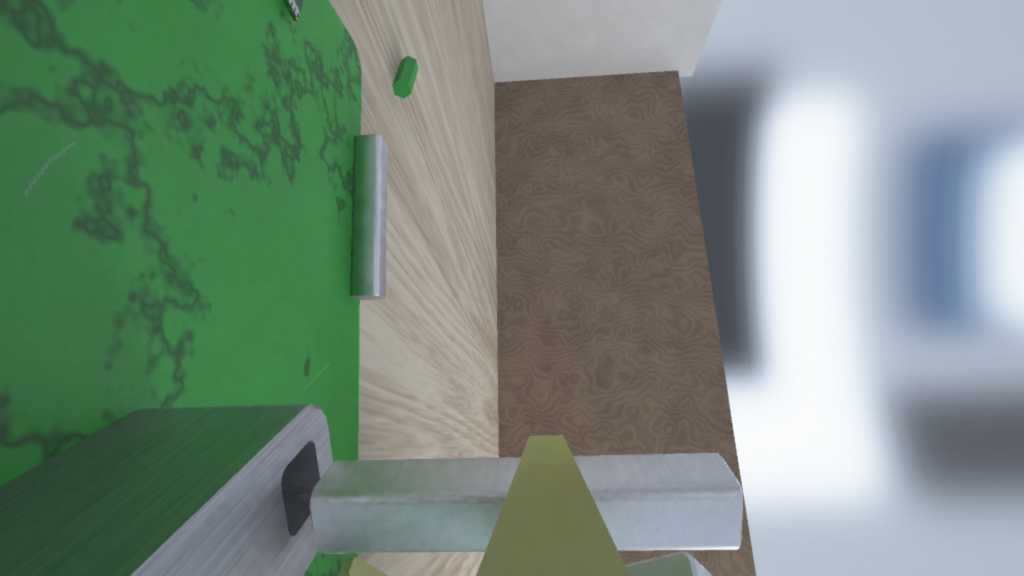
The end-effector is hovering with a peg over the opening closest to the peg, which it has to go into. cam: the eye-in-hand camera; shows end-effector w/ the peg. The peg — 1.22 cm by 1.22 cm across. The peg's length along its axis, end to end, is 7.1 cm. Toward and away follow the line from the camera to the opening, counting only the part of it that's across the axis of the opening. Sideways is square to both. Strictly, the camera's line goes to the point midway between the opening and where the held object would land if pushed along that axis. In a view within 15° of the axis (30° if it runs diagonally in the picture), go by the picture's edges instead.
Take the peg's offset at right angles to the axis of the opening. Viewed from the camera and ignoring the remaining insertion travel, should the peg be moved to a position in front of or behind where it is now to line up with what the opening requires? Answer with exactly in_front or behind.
in_front

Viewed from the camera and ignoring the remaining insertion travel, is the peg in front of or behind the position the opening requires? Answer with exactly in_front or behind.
behind
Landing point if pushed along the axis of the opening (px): (306, 505)
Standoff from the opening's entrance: 3.5 mm
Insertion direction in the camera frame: [-1.00, 0.04, 0.06]
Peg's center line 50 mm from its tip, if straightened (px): (607, 500)
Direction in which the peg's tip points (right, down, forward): [-1.00, 0.04, 0.06]
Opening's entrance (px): (302, 486)

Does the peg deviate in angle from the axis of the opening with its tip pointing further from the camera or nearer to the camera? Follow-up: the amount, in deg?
0°

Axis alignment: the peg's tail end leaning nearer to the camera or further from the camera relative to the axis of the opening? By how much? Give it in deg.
0°

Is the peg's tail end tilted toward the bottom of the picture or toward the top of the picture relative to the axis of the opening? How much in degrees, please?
0°
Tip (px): (326, 505)
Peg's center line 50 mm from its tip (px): (607, 500)

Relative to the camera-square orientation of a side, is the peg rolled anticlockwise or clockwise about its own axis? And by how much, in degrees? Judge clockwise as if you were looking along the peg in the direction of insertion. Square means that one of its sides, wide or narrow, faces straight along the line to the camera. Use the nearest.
Anticlockwise, 35°

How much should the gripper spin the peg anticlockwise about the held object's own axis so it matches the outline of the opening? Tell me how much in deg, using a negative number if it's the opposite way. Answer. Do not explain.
0
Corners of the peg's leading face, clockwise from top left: (334, 459), (342, 512), (316, 555), (307, 496)
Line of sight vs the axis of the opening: 65°
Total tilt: 0°
